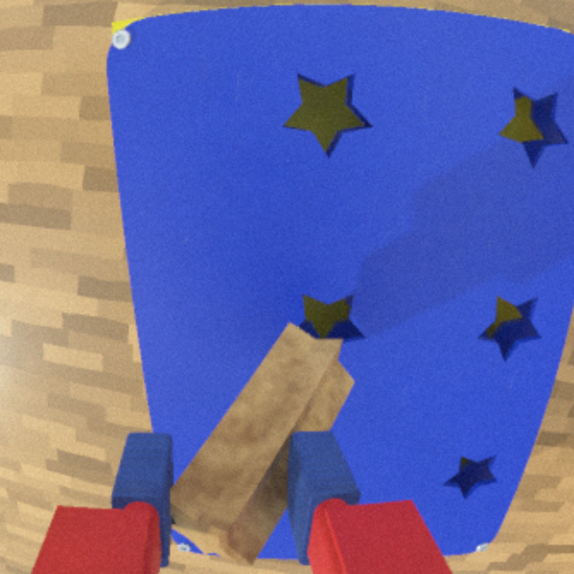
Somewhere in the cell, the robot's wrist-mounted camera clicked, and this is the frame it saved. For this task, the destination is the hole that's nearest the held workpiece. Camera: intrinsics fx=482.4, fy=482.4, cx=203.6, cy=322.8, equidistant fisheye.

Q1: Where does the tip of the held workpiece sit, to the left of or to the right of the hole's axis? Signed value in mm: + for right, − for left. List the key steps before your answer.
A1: Tip at [316, 354], hole at [327, 326]
Gap along the axis ≈ 15.1 mm
Pushed straight in, it lands at [314, 330]
Its miss has a component of 13.5 px left
Scale that way ≈ 3.35 px/mm
Offset = 13.5 / 3.35 = 4.0 mm
So: -4.0
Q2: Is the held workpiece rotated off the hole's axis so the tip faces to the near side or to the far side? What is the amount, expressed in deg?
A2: Near side, 15°
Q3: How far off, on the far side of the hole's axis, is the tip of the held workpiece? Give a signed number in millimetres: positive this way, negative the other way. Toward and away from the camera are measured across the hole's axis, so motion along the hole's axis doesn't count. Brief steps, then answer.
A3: Tip at [316, 354], hole at [327, 326]
Gap along the axis ≈ 15.1 mm
Pushed straight in, it lands at [314, 330]
Its miss has a component of 2.3 px to the far side
Scale that way ≈ 3.04 px/mm
Offset = 2.3 / 3.04 = 0.8 mm
So: +0.8
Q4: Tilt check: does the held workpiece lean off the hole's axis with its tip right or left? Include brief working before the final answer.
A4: Tip at [316, 354]
50 mm back along its center line: [219, 507]
If it were straight, that would be at [325, 485]
The difference has a component of 115.5 px left
At about 5.0 px/mm, that's 115.5 / 5.0 = 23.1 mm
Its rear end leans asin(23.1 / 50) = 28° that way, so its tip points right
So: Right
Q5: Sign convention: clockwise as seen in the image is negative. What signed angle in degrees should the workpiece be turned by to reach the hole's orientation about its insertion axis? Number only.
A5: 4
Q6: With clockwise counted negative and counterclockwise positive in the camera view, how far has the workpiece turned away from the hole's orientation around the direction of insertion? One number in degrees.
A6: -4°
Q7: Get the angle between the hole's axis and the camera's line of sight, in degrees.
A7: 26°
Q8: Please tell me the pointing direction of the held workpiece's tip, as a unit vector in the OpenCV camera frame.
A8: [0.54, -0.62, 0.57]
